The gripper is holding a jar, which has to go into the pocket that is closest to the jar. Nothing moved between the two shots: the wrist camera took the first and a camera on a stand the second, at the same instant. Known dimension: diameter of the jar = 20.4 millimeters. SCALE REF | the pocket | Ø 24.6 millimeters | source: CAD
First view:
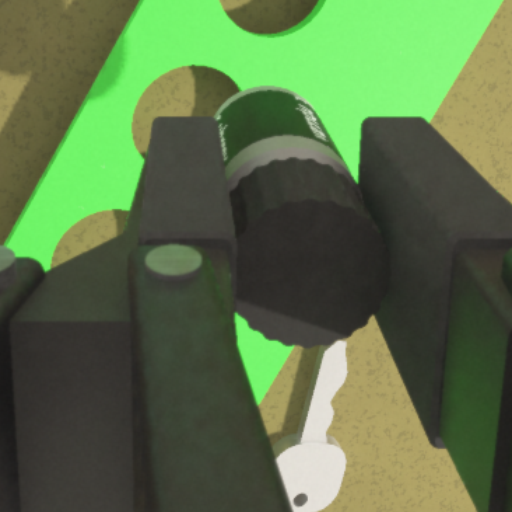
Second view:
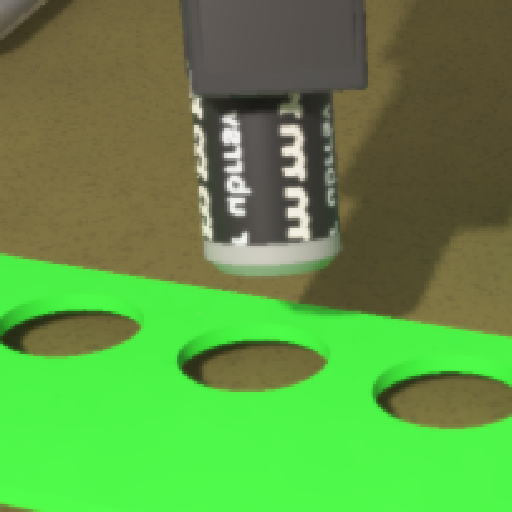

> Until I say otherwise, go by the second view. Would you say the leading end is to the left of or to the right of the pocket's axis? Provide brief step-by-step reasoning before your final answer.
Leading end at (274, 265), pocket at (253, 356)
Gap along the axis ≈ 19.2 mm
Pushed straight in, it lands at (281, 378)
Its miss has a component of 26.2 px right
Scale that way ≈ 6.34 px/mm
Offset = 26.2 / 6.34 = 4.1 mm
=> right

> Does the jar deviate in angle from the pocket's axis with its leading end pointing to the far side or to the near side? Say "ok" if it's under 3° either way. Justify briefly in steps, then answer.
If it were straight, the jar would be seen about 67° from end-on
It's seen about 80° from end-on
Its back end leans 80 - 67 = 13° to the far side, so its leading end points to the near side
=> near side

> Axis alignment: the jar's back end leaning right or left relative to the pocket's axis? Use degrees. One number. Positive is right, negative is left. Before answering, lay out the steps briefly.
Leading end at (274, 265)
20 mm back along its center line: (264, 129)
If it were straight, that would be at (266, 136)
The difference has a component of 1.5 px left
At about 6.94 px/mm, that's 1.5 / 6.94 = 0.2 mm
Its back end leans asin(0.2 / 20) = 1° that way, so its leading end points right
=> -1

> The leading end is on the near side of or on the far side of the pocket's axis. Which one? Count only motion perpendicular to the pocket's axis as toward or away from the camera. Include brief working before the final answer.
The second view: leading end at (274, 265), pocket at (253, 356)
The first view: leading end at (264, 137), pocket at (191, 123)
Let g be the gap along the axis, d the offset away from the second view's camera, and s the offset to the right in the second view
s ≈ 4.1 mm
In the second view it looks 13.5 mm out along the axis: 0.9 g + 0.45 d = 13.5
In the first view it looks 9.2 mm across the axis (right is positive): -0.8 d + 0.6 s = 9.2
Solving: g = 19.2 mm, d = -8.4 mm
=> near side

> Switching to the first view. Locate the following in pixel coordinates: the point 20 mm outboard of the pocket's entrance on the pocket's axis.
(218, 162)

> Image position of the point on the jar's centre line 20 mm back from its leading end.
(279, 185)

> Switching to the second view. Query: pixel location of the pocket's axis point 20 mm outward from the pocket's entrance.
(245, 240)

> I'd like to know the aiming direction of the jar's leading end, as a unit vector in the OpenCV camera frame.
[0.03, 0.94, 0.35]

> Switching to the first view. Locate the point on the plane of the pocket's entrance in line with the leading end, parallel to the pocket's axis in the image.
(232, 103)

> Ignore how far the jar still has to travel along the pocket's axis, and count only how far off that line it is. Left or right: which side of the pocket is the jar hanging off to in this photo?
right

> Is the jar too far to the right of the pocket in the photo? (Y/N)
Y
